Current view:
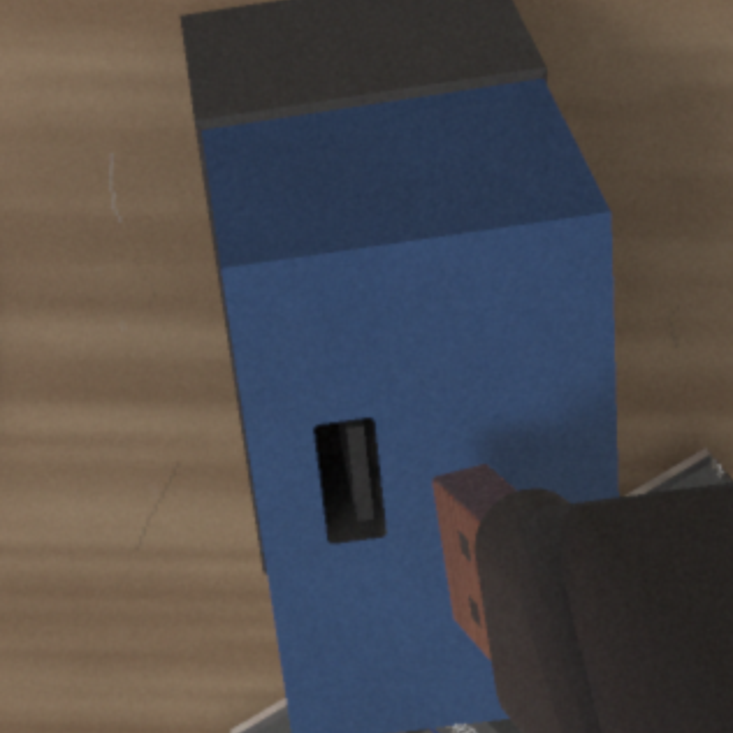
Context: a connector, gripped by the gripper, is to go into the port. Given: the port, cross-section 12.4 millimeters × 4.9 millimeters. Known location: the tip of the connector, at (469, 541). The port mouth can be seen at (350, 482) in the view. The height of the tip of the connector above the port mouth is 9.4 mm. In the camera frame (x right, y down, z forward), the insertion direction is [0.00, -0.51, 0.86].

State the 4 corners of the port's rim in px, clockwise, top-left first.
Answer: (312, 425), (374, 416), (387, 537), (327, 545)
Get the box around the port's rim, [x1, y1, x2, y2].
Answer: [312, 416, 387, 545]
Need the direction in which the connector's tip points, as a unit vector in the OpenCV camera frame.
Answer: [-0.17, -0.21, 0.96]
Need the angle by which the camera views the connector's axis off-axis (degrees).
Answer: 31
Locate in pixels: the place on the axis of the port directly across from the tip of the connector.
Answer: (367, 559)
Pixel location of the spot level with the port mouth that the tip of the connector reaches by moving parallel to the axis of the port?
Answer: (447, 464)
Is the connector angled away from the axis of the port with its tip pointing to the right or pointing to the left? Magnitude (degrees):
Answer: 14° left
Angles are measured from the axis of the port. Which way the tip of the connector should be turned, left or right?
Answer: It should be turned to the right.
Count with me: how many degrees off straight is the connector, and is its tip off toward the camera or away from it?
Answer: 15 degrees, away from the camera.
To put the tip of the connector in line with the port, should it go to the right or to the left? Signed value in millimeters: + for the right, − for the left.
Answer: -8
